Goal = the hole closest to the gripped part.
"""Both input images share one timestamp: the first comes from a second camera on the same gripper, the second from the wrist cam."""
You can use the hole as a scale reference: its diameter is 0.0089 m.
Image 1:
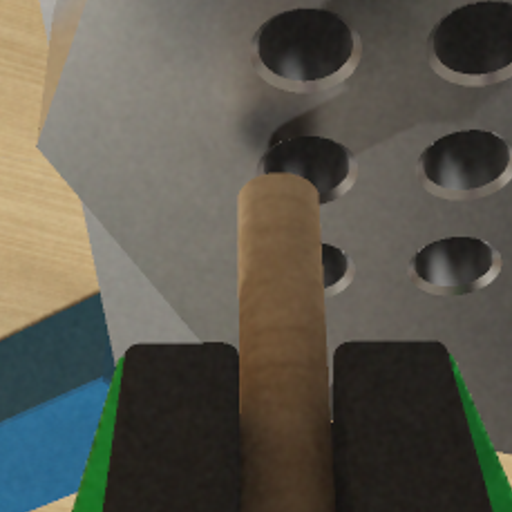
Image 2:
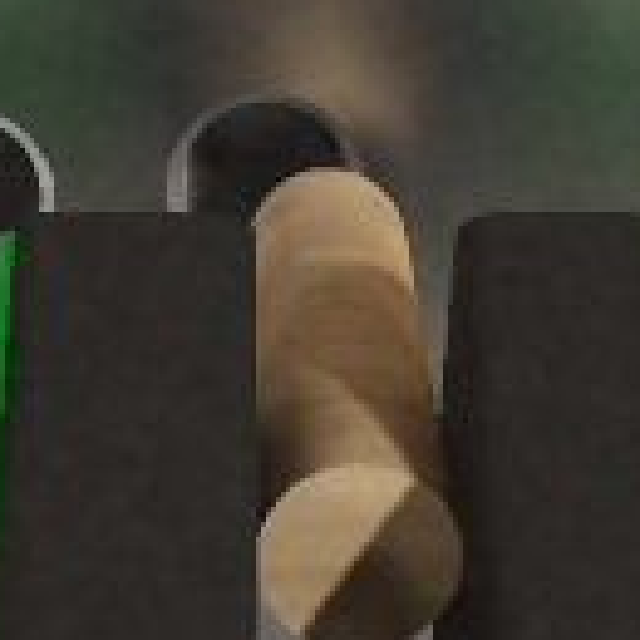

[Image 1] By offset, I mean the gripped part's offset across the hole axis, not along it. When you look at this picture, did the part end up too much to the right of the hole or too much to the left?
left
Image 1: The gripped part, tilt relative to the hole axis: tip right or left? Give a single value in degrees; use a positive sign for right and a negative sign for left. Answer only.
0.2
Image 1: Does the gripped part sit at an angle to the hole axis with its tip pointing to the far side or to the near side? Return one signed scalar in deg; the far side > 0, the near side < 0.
-2.9
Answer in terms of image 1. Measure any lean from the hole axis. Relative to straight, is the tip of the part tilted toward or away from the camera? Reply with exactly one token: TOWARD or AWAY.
TOWARD
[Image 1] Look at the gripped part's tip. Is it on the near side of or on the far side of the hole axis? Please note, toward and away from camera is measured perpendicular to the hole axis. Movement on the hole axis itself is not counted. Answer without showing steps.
near side
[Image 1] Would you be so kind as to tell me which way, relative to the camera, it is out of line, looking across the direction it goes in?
Toward the camera
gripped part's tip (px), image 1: (278, 198)
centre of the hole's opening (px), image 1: (307, 172)
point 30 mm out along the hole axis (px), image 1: (320, 421)
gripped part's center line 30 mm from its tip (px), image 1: (286, 471)
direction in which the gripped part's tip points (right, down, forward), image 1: [-0.02, -0.80, 0.60]
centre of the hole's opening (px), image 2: (265, 187)
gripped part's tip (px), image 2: (326, 244)
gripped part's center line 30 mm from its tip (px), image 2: (349, 464)
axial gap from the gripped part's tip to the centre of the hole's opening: 4.9 mm
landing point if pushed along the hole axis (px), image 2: (324, 211)
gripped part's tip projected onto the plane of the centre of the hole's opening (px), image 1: (277, 163)
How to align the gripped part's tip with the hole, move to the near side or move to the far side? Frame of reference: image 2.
near side
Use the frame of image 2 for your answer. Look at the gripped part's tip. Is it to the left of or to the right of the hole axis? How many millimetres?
right, 3.0 mm
